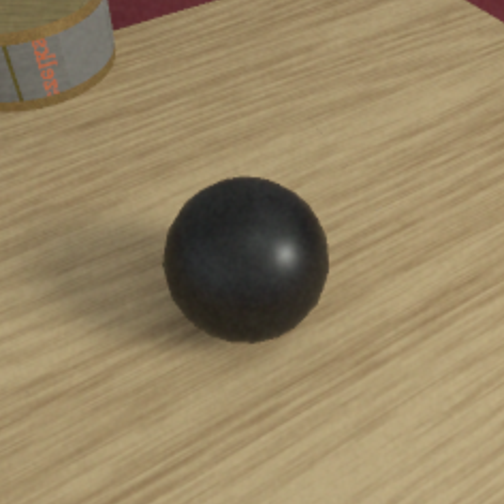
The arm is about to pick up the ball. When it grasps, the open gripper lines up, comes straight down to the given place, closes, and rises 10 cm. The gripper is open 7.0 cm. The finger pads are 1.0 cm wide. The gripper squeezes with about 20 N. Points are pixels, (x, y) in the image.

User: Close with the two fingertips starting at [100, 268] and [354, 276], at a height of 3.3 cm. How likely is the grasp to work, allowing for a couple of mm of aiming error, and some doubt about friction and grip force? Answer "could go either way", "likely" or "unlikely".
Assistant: could go either way
